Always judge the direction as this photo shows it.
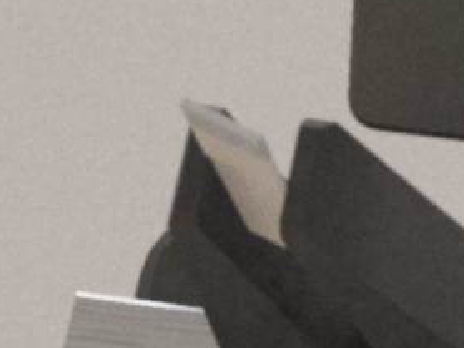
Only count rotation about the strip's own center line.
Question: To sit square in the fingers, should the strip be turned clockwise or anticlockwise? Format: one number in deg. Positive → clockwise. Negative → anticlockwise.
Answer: -20
